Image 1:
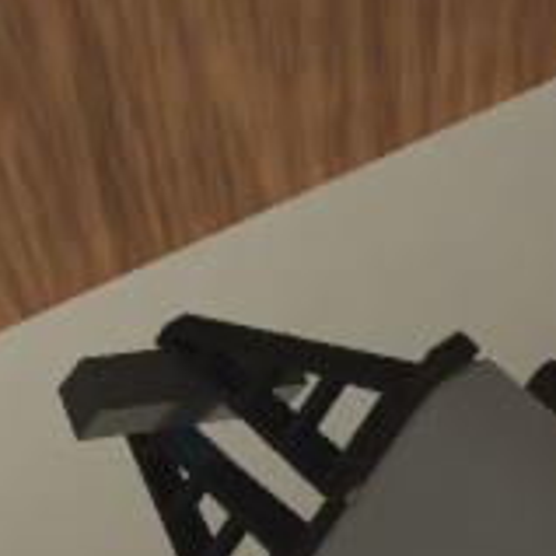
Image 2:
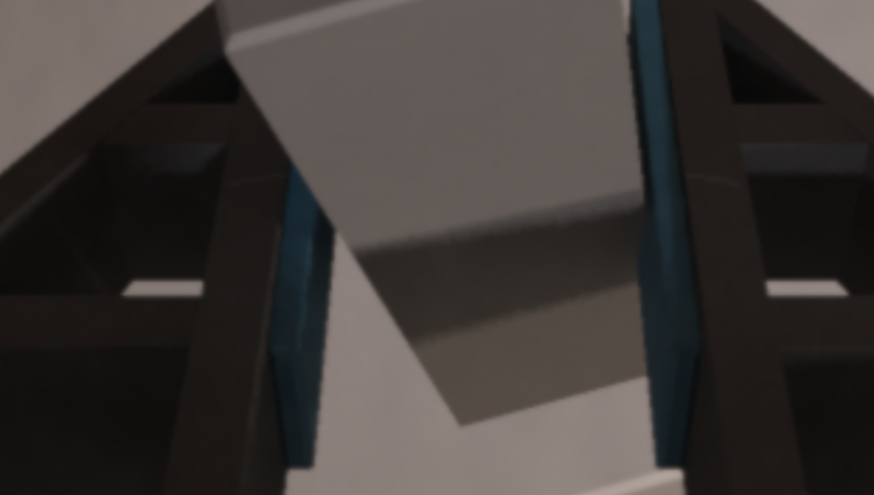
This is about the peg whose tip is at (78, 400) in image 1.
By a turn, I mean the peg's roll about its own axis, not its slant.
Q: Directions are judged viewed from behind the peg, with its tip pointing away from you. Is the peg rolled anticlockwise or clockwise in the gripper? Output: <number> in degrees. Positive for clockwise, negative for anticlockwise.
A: -14

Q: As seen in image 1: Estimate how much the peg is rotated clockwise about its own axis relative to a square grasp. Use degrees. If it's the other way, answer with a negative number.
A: 14
